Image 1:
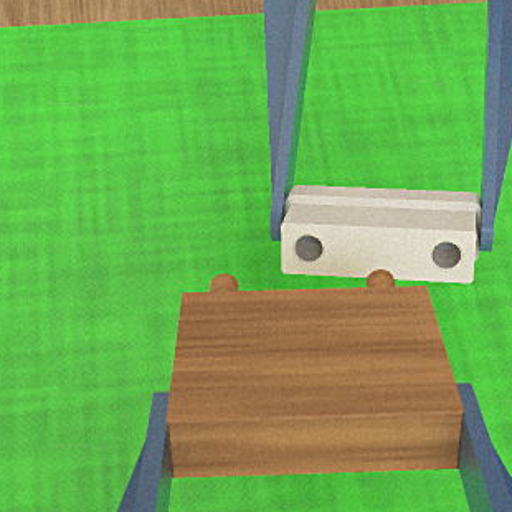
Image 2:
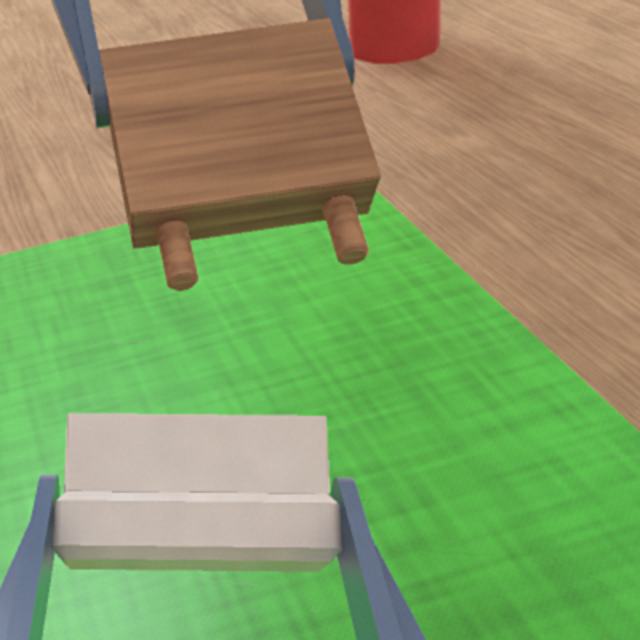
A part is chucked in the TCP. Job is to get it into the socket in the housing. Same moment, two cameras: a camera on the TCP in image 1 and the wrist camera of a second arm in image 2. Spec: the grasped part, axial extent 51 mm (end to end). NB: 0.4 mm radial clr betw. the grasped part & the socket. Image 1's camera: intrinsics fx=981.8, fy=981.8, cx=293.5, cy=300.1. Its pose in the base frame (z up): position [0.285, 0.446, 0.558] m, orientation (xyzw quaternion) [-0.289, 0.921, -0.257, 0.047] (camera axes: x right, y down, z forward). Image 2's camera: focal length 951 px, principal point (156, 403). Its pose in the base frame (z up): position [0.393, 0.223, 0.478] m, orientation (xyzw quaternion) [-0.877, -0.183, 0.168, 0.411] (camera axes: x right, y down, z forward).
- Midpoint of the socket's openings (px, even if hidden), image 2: (195, 425)

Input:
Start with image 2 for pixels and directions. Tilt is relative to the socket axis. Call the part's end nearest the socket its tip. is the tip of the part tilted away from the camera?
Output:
no

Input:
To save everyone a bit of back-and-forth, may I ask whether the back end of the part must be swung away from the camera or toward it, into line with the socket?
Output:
Toward
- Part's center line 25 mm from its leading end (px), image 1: (308, 352)
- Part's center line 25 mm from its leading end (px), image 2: (240, 158)
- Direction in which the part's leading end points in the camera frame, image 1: [-0.03, -0.51, 0.86]
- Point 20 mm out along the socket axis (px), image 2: (195, 317)
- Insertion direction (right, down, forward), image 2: [-0.01, 0.95, -0.31]
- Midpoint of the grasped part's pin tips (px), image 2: (269, 271)

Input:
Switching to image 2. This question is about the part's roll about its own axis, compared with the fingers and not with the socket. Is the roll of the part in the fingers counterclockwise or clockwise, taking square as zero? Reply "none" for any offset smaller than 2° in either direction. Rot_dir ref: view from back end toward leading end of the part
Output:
none

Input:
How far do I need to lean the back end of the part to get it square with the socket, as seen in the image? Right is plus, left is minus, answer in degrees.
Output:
11°
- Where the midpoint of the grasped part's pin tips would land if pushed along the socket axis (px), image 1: (319, 233)
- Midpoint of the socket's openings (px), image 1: (376, 253)

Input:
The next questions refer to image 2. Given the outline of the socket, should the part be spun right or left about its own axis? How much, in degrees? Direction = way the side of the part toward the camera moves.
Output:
0°

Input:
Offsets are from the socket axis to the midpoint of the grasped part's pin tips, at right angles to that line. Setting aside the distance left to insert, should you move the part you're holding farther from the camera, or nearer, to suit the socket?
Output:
Farther

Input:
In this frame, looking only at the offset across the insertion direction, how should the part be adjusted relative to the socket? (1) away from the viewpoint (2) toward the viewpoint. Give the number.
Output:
1
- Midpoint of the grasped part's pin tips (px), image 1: (302, 282)
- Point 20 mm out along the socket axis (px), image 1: (369, 289)

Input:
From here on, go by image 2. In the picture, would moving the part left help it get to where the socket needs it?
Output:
Yes
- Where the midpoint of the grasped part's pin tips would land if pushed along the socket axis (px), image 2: (273, 419)

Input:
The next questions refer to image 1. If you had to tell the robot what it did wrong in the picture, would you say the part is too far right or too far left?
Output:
I'd say it's too far left.

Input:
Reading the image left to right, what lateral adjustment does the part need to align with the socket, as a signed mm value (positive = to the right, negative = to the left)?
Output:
+13.5 mm
